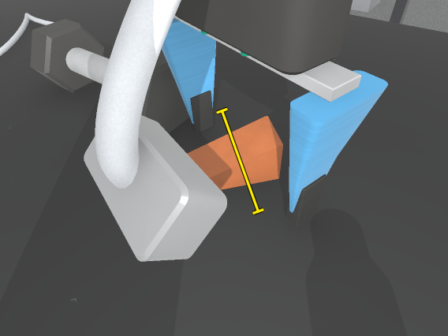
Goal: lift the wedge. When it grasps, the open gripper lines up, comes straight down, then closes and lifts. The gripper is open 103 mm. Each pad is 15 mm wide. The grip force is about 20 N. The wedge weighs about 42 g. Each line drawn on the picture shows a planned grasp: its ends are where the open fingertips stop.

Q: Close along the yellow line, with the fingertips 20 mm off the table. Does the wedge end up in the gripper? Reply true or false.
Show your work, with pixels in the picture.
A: Open fingertips: (221, 110) and (258, 211)
Way in: clear.
The fingers overlap it by 6 mm from their tips.
Width at the pads: 32 mm
Once gripped, the pads press on it head-on.
Weight: about 42 g
Center of mass: (234, 159), 1 mm horizontally from the middle of where it's gripped
The pads can hold that.
Answer: true
